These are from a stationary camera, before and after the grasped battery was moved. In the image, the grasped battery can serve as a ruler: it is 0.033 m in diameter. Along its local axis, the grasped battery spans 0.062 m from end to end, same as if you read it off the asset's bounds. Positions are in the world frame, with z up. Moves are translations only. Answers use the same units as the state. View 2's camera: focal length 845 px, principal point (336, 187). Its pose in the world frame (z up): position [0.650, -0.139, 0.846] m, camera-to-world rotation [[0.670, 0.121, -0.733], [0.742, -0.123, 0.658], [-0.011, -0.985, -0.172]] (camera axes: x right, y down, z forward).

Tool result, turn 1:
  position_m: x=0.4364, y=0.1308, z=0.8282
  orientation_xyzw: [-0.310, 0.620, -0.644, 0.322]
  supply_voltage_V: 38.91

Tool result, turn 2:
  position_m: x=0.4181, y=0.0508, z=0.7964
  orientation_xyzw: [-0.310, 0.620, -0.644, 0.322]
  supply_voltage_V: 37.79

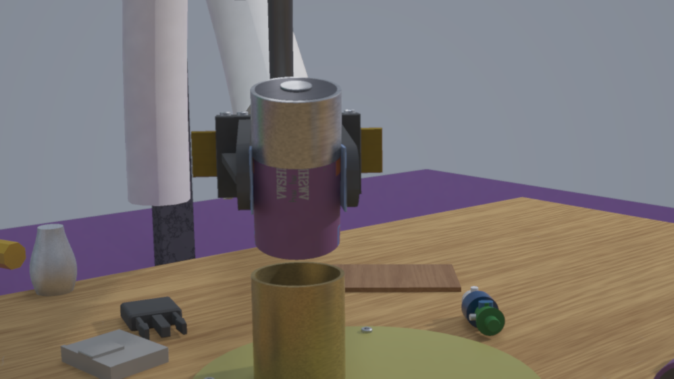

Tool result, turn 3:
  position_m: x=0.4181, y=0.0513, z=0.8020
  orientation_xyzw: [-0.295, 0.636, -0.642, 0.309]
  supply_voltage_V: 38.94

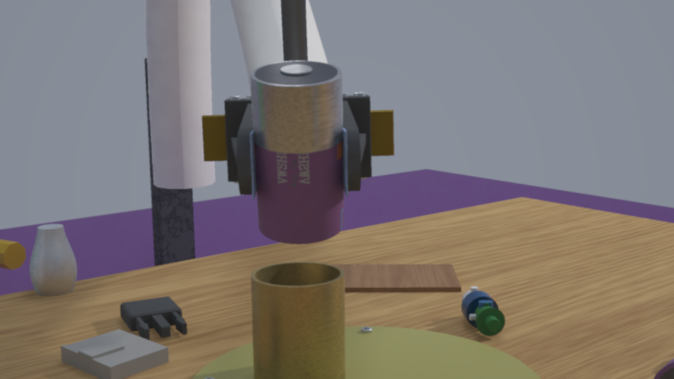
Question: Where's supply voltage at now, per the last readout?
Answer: 38.94 V
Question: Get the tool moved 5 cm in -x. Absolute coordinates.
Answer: x=0.3681, y=0.0513, z=0.8020
